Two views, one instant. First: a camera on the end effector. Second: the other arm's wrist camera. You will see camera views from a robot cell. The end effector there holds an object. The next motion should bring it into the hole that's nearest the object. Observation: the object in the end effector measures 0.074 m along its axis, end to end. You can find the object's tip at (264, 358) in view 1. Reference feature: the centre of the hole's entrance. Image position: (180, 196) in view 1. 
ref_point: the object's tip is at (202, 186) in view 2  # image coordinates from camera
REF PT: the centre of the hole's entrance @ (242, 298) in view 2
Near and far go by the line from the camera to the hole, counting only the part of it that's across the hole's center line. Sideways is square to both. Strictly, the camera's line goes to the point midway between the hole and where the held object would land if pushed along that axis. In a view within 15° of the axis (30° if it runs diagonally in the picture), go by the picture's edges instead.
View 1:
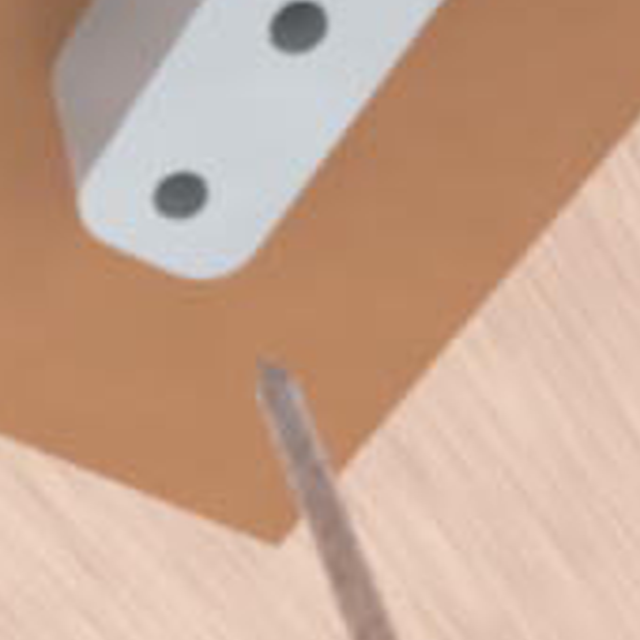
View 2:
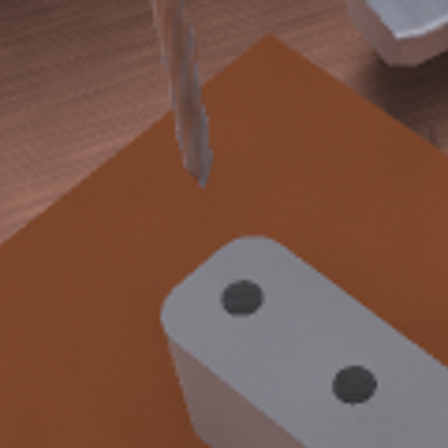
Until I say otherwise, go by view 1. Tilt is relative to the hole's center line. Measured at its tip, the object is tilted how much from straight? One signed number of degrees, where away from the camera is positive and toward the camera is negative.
+2°
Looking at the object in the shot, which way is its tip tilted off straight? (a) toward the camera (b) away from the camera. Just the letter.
b
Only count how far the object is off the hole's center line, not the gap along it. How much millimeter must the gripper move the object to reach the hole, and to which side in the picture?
3.1 mm to the left
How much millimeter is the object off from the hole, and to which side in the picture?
3.1 mm to the right
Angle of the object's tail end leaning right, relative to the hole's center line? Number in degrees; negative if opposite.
2
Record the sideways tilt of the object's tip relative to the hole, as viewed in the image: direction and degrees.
Left, 2°
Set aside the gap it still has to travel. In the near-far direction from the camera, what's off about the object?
It's too far from the camera.
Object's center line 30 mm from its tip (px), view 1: (343, 561)
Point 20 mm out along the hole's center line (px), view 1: (212, 304)
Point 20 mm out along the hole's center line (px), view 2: (223, 208)
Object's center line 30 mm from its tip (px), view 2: (170, 10)
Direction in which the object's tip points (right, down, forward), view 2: [-0.05, 0.52, 0.85]
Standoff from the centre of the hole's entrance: 28.6 mm
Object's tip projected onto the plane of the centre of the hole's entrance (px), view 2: (232, 318)
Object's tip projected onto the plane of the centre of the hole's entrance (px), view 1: (213, 197)
